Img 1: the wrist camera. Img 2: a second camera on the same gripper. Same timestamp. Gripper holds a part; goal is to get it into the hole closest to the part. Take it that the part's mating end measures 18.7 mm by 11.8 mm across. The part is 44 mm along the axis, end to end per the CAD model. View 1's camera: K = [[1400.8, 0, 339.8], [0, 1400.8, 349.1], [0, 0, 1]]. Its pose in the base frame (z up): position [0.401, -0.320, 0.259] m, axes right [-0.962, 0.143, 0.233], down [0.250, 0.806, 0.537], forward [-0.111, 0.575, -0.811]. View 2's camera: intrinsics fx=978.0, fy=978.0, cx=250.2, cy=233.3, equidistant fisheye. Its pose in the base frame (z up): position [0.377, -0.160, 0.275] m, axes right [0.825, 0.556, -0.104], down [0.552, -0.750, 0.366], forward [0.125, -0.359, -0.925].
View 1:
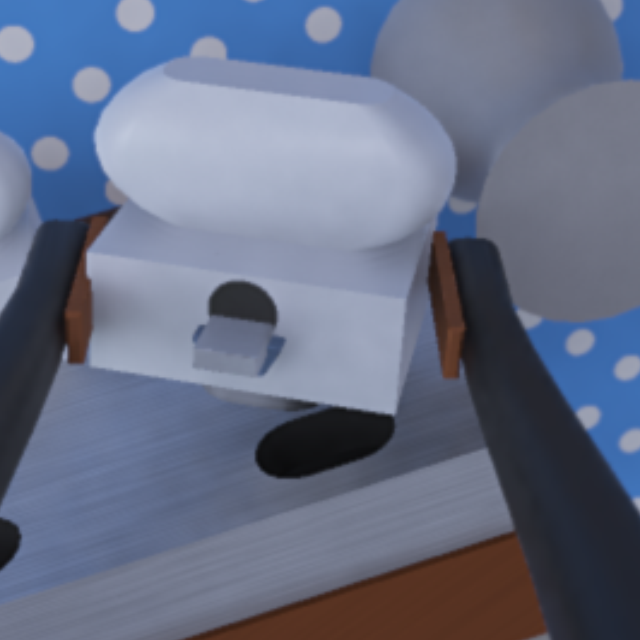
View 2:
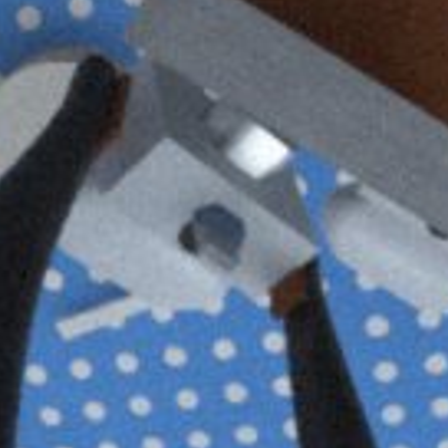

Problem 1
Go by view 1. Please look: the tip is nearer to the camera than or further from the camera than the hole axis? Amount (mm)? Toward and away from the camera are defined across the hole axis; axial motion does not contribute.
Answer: further, 9.0 mm

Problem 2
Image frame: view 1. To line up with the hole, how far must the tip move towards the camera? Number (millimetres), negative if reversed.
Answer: 9.0
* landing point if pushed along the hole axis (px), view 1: (274, 412)
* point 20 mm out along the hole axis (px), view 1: (292, 320)

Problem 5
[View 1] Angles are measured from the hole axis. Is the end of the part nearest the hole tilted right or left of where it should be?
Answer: left

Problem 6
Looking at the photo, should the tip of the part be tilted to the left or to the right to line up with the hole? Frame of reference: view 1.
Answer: To the right.

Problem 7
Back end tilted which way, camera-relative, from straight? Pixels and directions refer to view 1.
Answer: Away from the camera.

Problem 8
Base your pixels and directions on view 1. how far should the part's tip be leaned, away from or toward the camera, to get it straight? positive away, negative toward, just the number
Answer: +2°
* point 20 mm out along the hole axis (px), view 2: (194, 187)
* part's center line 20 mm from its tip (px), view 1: (271, 255)

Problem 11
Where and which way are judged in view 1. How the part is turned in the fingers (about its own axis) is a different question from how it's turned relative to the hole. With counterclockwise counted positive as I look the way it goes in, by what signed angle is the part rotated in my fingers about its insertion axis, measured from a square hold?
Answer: -13°

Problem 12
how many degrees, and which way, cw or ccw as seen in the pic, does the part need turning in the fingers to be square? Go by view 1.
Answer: 13° ccw
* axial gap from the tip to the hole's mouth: 4.9 mm
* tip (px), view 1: (265, 384)
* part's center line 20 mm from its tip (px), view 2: (190, 187)

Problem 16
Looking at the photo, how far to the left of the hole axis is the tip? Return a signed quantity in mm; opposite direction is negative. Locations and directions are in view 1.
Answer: 5.6
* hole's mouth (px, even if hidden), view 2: (250, 94)
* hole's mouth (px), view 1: (324, 439)
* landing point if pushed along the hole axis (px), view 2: (280, 97)
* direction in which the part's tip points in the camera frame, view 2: [0.72, -0.60, -0.35]

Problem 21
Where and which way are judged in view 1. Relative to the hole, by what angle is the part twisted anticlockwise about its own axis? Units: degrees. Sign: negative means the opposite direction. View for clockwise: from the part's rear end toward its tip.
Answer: -25

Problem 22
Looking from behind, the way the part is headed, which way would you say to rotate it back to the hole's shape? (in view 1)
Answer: Counterclockwise.
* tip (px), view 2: (267, 119)

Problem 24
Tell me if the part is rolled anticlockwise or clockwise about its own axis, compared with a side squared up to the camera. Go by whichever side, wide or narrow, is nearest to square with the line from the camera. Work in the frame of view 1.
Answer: clockwise
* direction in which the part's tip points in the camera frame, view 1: [-0.06, 0.85, 0.52]
